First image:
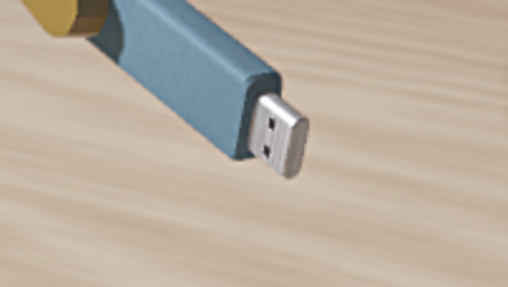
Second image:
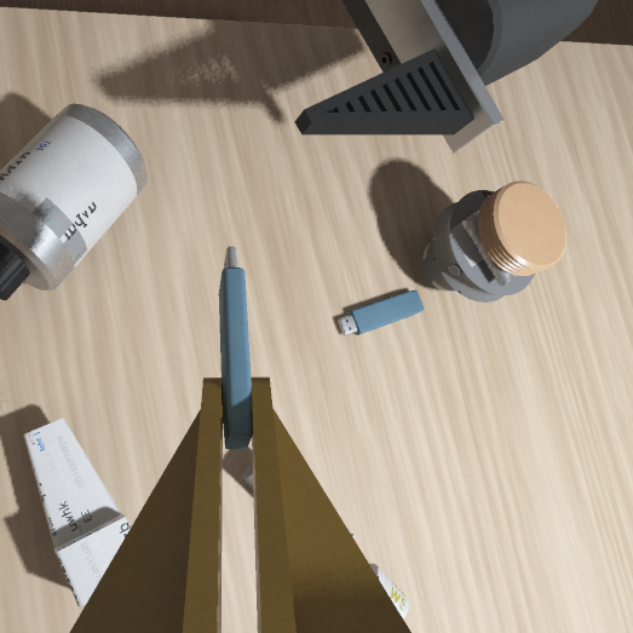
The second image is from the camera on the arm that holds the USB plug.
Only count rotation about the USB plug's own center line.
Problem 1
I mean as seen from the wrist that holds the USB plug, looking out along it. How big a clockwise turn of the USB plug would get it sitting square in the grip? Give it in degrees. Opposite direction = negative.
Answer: -6

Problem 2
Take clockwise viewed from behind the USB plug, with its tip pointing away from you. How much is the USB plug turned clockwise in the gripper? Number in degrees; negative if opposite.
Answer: 6
